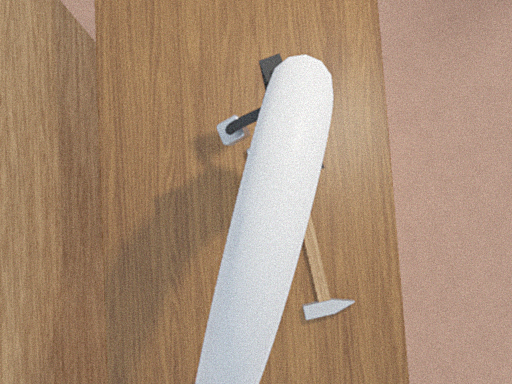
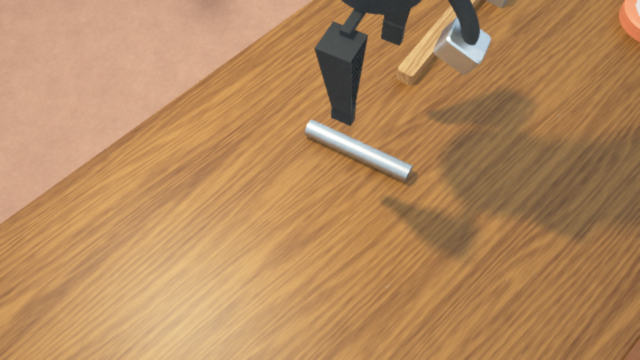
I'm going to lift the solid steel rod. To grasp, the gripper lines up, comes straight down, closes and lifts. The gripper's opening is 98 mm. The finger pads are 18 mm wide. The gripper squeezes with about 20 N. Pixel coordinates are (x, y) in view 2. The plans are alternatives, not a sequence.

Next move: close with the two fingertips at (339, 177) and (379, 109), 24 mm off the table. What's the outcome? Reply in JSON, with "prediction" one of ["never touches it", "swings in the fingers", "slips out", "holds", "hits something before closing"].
{"prediction": "never touches it"}

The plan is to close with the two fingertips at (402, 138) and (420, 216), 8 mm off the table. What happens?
It slips out as the fingers close.

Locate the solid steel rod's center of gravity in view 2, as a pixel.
(357, 150)

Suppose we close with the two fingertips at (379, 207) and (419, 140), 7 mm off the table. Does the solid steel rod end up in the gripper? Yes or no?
Yes

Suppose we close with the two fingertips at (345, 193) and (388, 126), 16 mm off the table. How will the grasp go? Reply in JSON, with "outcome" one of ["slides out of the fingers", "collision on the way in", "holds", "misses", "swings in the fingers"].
{"outcome": "slides out of the fingers"}

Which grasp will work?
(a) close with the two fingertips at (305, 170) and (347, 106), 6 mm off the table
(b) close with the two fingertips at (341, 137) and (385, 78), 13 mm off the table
(a)
